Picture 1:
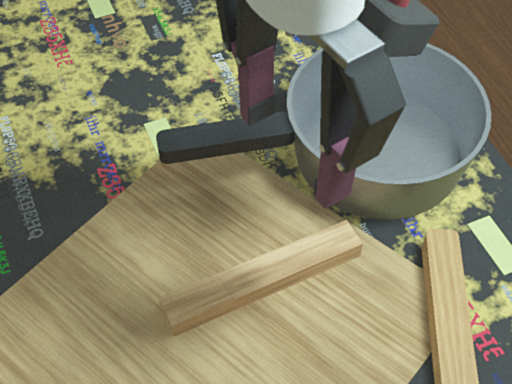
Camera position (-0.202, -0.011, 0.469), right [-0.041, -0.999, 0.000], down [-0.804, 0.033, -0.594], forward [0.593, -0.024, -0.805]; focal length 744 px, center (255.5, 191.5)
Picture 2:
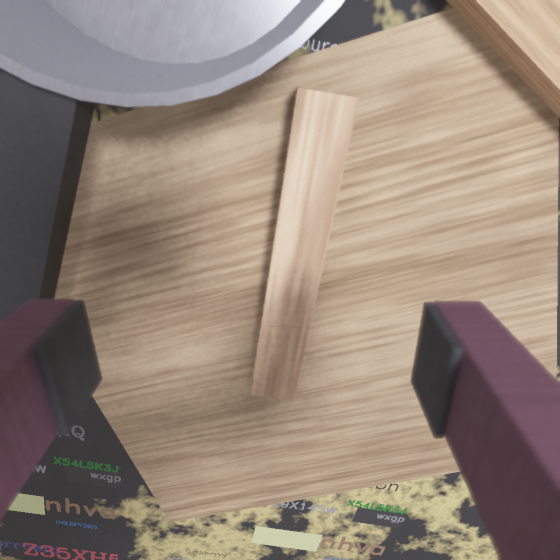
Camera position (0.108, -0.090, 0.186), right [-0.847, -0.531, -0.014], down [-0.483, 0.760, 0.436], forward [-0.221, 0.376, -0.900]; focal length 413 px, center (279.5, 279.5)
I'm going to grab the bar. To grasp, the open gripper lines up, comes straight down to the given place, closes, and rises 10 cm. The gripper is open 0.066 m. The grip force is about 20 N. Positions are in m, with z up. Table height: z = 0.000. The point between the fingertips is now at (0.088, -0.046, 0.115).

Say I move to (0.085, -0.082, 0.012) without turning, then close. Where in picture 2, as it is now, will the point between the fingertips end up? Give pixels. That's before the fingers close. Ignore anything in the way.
(323, 135)

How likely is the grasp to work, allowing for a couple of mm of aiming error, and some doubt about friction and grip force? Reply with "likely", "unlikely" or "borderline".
likely

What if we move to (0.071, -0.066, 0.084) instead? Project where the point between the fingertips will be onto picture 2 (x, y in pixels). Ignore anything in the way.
(355, 249)

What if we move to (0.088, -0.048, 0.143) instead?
(246, 444)

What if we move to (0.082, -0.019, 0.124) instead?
(210, 468)
